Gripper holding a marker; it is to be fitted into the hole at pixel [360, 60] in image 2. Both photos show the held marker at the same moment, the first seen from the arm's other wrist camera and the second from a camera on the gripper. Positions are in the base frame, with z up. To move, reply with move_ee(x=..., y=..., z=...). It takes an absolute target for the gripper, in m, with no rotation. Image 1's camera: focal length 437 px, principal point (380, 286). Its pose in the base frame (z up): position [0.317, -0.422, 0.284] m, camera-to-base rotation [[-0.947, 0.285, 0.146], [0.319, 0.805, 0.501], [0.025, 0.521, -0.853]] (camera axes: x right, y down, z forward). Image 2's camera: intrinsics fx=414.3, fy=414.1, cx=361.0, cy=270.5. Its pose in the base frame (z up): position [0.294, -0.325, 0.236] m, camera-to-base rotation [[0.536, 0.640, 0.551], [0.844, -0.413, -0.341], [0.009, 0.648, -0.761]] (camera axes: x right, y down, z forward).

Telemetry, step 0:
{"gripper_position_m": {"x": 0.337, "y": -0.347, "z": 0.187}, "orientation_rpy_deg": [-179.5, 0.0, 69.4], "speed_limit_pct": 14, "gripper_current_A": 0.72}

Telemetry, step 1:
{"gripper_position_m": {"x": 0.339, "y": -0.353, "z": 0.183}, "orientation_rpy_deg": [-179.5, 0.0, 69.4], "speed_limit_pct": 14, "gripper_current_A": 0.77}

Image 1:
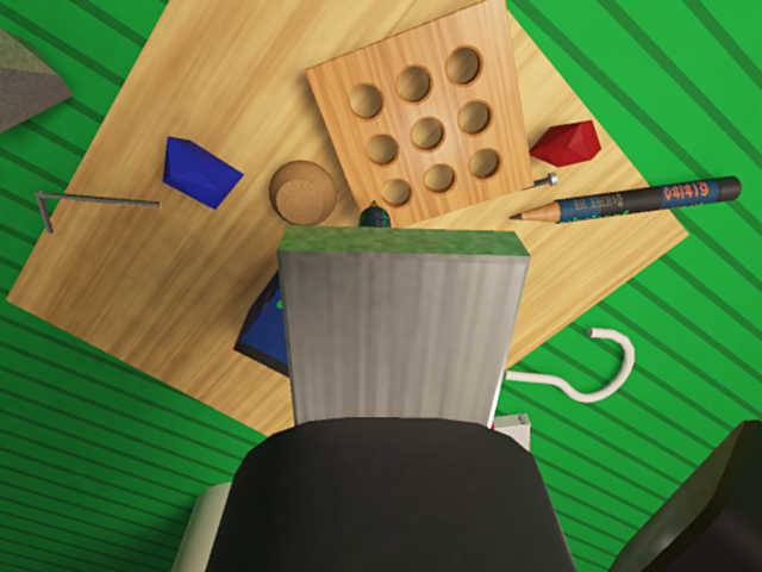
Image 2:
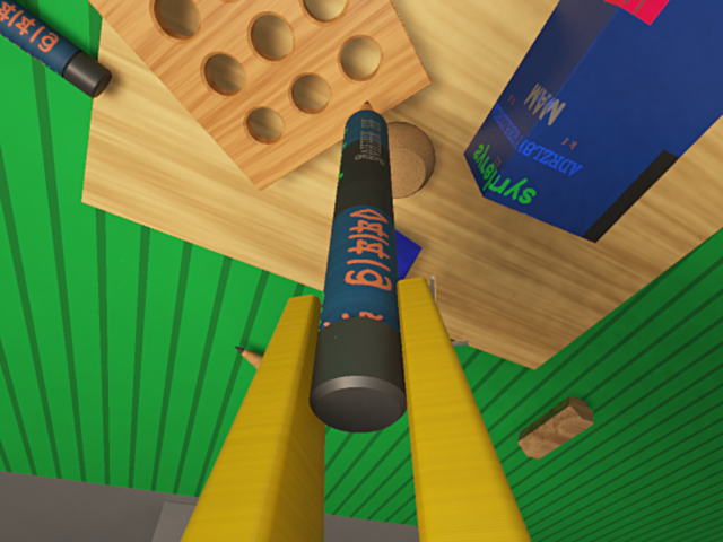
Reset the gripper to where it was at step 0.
move_ee(x=0.337, y=-0.347, z=0.187)
